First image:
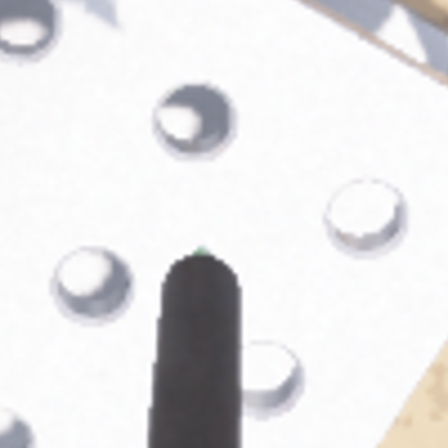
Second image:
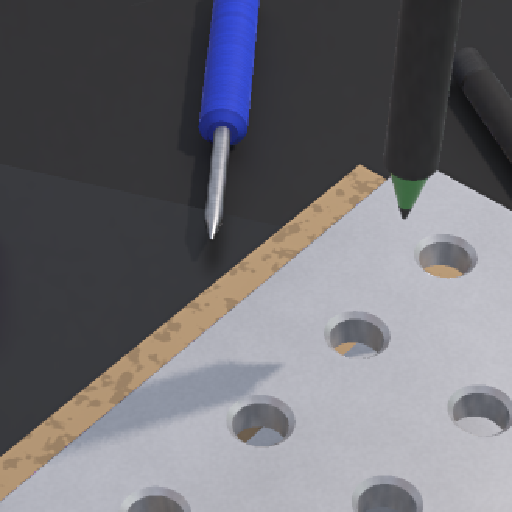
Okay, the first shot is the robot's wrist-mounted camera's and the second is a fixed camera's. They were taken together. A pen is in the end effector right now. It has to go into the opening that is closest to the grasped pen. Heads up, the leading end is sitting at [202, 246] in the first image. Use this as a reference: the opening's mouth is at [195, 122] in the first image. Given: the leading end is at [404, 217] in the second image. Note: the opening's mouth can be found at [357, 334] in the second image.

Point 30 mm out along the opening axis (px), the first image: [205, 206]
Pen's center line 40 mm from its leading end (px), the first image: [195, 416]
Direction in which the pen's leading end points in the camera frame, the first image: [0.05, -0.20, 0.98]
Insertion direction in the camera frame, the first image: [-0.01, -0.19, 0.98]
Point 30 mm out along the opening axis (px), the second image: [370, 200]
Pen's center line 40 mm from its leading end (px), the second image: [428, 19]
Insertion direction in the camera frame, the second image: [-0.01, 0.72, 0.69]
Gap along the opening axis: 27.6 mm
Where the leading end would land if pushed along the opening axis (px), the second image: [390, 340]
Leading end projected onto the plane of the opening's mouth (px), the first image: [193, 164]

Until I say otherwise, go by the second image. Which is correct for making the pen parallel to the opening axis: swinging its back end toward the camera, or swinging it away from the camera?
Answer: Away

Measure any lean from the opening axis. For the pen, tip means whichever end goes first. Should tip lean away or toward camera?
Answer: toward

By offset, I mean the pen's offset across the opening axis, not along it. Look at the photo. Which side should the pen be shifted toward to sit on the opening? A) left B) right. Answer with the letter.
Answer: A

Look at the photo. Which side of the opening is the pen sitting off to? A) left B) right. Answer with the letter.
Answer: B

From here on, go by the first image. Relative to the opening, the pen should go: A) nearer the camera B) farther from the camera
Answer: A

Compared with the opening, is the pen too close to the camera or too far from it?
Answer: Too far
